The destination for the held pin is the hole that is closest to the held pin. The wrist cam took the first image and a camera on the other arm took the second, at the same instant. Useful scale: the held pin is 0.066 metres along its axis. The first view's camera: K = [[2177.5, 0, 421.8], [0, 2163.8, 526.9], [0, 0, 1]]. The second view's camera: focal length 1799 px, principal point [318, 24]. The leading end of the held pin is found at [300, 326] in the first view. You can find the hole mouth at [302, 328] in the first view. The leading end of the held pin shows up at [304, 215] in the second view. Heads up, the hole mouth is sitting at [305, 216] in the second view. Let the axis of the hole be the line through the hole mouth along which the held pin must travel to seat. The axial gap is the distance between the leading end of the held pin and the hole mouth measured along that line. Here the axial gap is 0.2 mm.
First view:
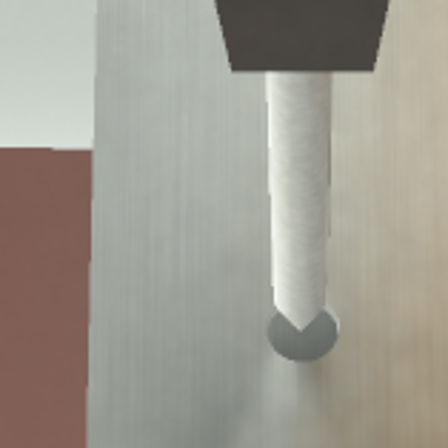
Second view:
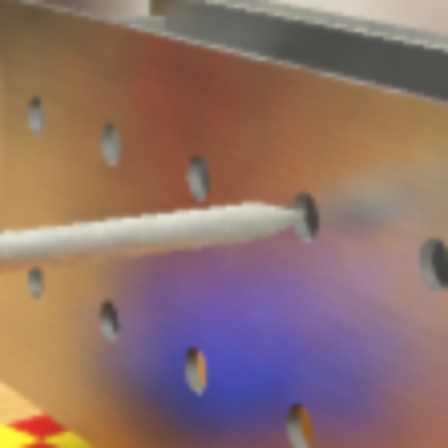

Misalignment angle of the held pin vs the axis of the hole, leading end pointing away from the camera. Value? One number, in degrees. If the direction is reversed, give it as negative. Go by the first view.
0
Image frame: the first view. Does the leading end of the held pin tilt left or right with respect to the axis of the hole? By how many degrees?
0°
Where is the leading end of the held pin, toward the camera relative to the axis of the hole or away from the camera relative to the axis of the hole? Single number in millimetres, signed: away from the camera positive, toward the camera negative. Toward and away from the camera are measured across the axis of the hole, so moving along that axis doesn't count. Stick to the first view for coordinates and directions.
0
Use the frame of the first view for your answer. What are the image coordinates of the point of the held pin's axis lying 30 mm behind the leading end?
[300, 118]
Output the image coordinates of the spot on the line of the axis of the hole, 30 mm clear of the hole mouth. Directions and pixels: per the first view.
[300, 123]
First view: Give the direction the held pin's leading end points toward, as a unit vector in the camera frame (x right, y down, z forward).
[-0.05, 0.30, 0.95]
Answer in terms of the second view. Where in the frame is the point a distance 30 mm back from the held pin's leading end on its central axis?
[23, 250]
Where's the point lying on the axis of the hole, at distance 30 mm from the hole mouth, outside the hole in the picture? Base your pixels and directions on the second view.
[24, 250]
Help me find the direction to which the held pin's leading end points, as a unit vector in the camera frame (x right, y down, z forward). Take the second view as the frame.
[0.84, -0.05, 0.54]
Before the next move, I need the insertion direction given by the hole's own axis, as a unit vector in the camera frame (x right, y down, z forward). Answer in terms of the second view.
[0.84, -0.04, 0.54]
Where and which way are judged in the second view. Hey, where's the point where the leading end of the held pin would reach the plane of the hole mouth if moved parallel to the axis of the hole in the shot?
[305, 215]
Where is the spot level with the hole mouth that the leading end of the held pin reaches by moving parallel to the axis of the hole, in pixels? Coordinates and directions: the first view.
[300, 327]
